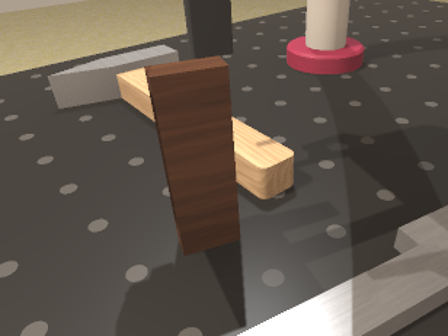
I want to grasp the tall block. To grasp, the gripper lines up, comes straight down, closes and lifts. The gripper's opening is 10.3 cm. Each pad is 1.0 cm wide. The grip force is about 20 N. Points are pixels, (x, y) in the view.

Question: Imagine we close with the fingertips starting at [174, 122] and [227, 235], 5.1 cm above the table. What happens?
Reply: It's held firmly, and lifts cleanly.
